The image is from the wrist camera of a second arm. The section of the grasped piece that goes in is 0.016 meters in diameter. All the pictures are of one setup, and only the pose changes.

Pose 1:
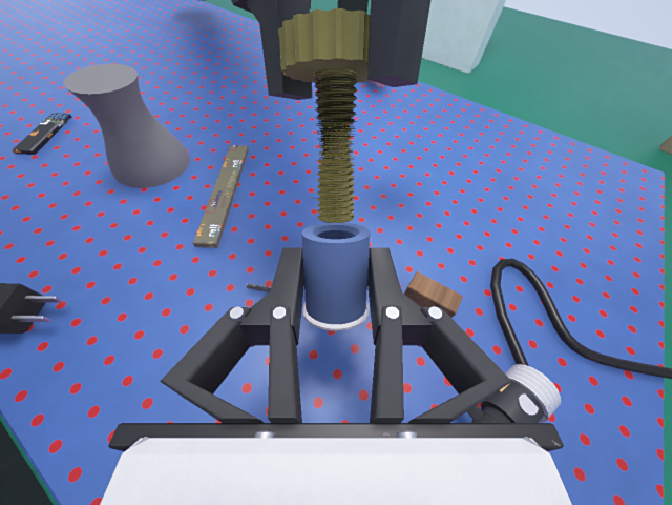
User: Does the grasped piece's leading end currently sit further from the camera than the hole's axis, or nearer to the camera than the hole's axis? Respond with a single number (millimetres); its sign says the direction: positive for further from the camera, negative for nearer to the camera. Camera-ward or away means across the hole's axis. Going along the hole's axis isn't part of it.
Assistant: 0
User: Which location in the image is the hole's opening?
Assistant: [335, 231]

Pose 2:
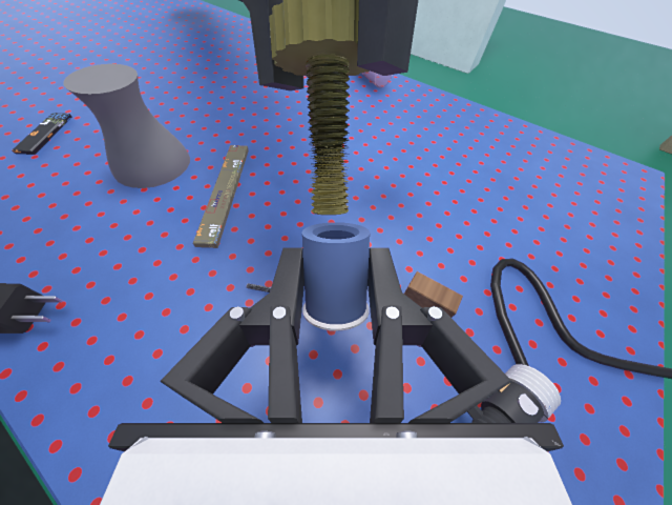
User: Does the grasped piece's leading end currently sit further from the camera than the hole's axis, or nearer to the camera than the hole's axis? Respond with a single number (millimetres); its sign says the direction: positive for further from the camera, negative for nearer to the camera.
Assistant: -3
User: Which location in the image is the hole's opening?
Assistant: [335, 231]

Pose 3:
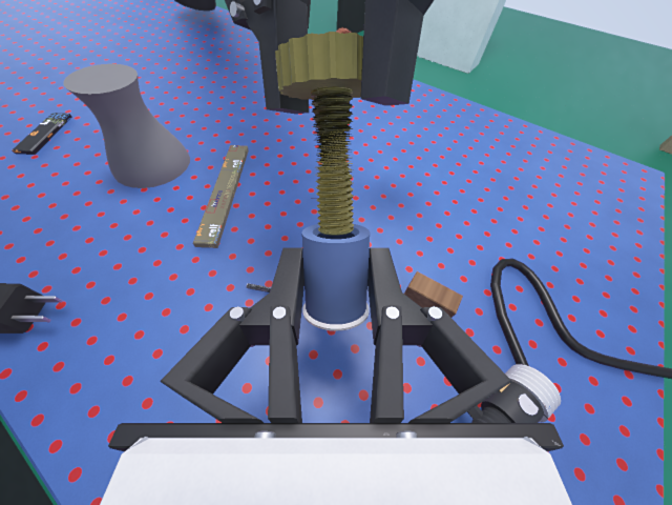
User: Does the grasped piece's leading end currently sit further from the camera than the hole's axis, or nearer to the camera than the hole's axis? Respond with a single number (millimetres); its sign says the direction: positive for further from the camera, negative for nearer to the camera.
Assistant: 0
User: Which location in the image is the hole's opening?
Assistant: [335, 231]

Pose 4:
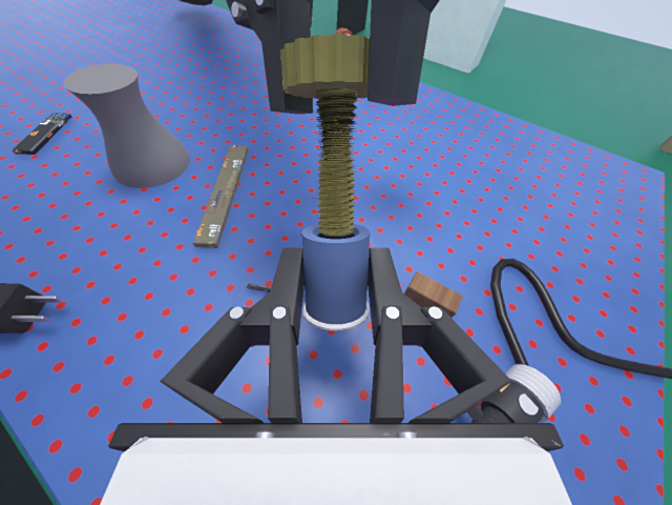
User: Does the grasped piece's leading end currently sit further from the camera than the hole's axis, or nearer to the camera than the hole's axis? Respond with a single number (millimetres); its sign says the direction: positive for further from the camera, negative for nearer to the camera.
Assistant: 0
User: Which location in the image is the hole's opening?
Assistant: [335, 231]

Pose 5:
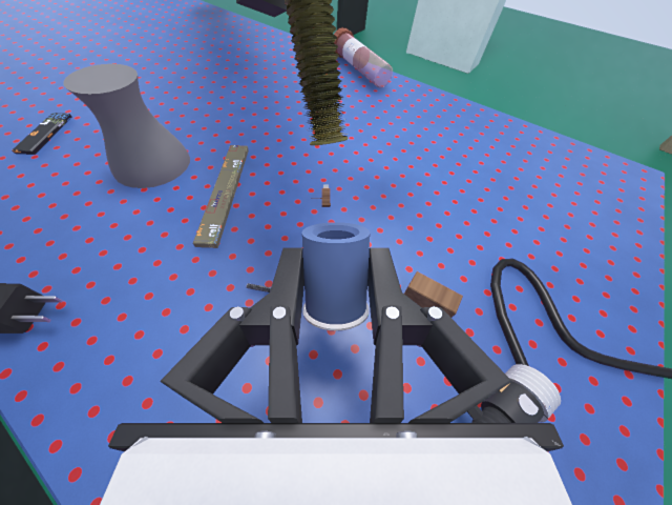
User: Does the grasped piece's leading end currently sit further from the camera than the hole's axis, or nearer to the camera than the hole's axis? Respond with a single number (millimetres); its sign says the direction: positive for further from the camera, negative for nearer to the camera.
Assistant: 2
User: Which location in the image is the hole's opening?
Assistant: [335, 231]

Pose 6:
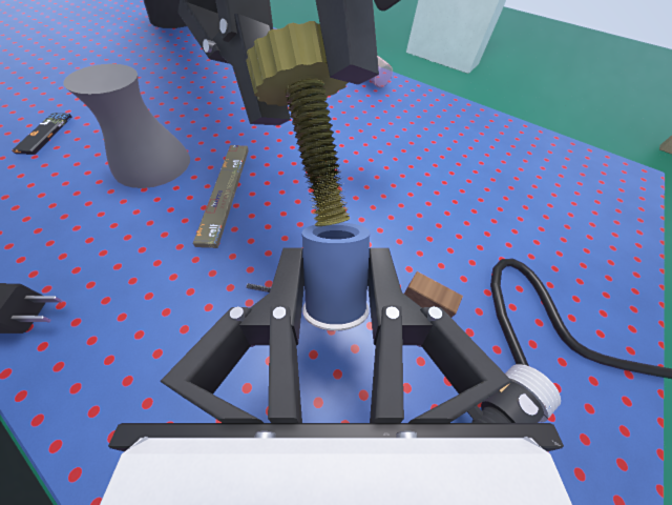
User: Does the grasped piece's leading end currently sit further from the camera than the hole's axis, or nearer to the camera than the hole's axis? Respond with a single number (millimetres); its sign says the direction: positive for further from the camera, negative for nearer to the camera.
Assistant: -1
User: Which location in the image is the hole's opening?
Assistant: [335, 231]

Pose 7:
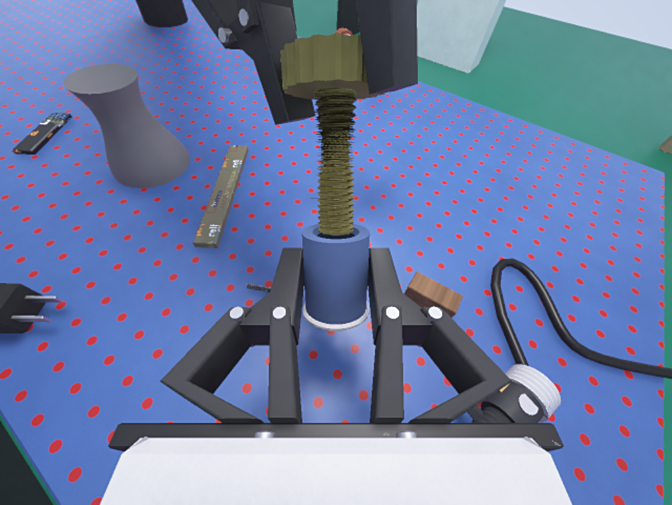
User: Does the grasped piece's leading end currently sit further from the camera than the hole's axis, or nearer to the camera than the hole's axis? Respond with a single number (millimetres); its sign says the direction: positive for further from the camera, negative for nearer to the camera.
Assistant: 0
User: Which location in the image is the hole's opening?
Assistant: [335, 231]

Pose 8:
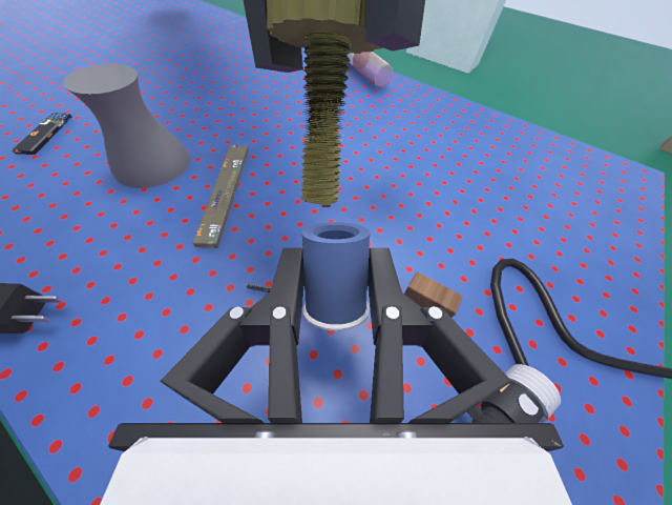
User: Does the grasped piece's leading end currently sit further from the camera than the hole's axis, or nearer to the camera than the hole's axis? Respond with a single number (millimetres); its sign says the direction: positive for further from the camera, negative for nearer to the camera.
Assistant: -2
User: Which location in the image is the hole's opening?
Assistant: [335, 231]
